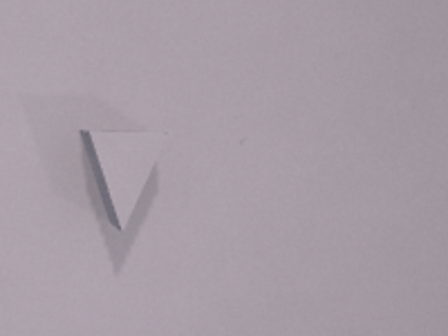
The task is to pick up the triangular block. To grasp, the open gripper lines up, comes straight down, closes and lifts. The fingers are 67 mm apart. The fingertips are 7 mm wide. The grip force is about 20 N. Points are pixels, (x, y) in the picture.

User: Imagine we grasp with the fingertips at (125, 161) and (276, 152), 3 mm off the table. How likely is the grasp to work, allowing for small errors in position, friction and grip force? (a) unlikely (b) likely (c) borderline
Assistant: a
